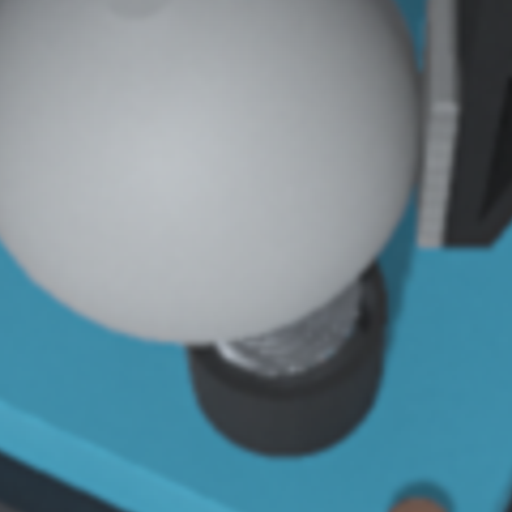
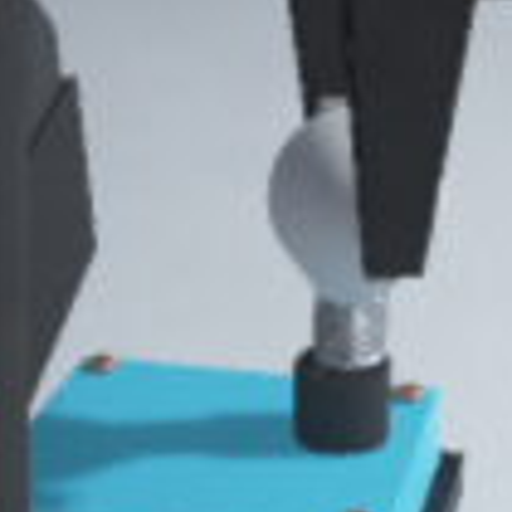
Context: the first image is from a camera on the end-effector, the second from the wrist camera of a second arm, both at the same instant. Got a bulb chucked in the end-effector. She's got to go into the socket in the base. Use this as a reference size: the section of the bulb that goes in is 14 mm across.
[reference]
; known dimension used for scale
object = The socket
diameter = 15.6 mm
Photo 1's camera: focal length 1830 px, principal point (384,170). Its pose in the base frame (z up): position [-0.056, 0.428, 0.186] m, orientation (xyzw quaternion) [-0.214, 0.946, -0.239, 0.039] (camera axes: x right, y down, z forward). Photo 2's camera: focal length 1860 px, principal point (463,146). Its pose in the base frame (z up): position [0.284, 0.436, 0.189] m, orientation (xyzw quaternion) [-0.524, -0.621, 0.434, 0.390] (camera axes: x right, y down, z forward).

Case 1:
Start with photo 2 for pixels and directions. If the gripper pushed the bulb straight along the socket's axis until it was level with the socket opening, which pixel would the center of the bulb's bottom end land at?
(348,360)
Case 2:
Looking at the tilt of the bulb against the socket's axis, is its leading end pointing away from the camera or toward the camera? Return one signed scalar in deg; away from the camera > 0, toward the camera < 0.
9
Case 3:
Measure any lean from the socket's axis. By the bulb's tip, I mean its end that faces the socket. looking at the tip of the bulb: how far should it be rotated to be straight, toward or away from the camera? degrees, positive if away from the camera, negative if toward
-9°
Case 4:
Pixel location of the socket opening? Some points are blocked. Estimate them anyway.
(342,361)
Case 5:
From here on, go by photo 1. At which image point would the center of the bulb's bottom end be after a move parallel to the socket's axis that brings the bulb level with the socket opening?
(283,313)
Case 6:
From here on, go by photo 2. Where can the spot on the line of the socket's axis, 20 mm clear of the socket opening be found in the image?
(343,261)
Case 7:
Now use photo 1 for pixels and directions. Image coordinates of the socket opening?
(283,301)
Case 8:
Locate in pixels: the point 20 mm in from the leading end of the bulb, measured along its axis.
(233,195)
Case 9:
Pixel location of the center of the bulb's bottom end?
(283,301)
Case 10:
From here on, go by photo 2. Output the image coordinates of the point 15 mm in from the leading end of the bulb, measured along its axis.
(352,280)
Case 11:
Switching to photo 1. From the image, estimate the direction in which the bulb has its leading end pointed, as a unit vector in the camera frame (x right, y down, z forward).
[0.14, 0.47, 0.87]
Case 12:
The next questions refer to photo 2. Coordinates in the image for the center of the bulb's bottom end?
(348,348)
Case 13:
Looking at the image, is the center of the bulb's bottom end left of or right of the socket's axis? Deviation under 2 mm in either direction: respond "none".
none
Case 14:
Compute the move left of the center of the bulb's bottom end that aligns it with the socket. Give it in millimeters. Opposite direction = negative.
1.0
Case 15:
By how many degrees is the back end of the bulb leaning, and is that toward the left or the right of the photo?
2°, toward the right.
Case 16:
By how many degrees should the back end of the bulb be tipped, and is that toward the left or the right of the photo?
2°, toward the left.
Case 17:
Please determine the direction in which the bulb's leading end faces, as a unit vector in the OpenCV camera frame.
[-0.08, 0.88, 0.47]
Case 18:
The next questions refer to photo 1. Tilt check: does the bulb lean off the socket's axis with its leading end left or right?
right
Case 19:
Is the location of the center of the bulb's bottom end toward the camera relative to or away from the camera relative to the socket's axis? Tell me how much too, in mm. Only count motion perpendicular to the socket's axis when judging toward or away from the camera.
1.1 mm toward
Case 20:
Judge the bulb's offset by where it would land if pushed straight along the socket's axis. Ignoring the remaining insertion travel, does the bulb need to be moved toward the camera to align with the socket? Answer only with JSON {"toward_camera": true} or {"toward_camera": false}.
{"toward_camera": false}
